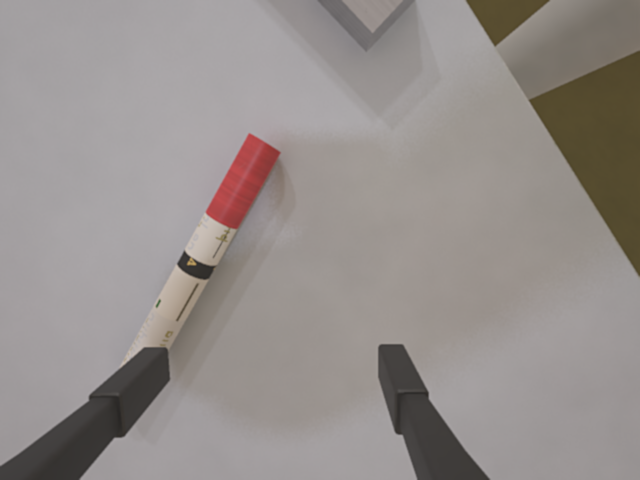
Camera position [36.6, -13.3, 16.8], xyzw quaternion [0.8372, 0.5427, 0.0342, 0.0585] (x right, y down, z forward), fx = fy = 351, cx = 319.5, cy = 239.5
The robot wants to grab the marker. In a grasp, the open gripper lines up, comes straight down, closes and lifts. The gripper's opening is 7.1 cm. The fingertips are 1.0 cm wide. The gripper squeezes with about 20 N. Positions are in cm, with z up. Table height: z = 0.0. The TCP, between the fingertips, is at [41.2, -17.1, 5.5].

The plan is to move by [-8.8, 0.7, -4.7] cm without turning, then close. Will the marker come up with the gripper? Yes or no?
No
